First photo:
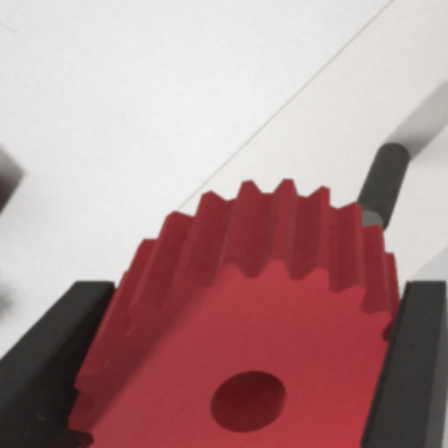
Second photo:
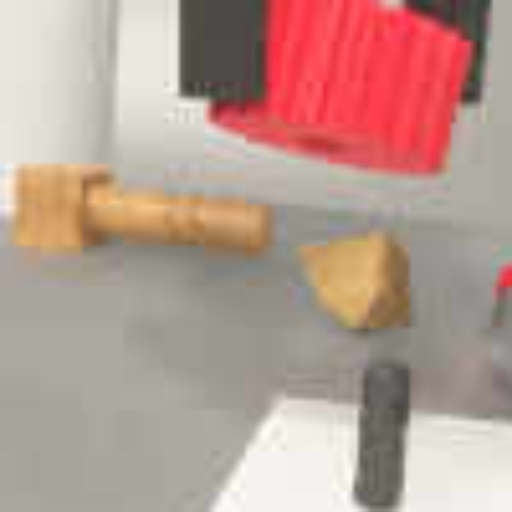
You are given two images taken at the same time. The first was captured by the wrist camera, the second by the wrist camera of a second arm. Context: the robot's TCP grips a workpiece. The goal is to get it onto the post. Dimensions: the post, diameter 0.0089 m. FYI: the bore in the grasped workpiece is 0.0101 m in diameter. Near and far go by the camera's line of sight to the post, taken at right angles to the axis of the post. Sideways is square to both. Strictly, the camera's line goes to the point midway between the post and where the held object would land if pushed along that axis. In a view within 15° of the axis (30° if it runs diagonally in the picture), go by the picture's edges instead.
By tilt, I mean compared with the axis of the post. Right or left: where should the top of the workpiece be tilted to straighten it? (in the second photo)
left

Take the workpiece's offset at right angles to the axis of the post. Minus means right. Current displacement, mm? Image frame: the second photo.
14.8 mm

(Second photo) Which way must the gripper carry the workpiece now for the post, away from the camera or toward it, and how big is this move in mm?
Toward the camera, 6.1 mm.

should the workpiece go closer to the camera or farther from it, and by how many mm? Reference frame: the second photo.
closer to the camera, 6.1 mm

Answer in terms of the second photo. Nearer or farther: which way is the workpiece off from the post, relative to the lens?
Farther

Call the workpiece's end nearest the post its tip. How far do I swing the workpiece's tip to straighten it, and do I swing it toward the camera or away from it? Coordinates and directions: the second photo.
14°, away from the camera

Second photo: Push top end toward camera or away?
toward
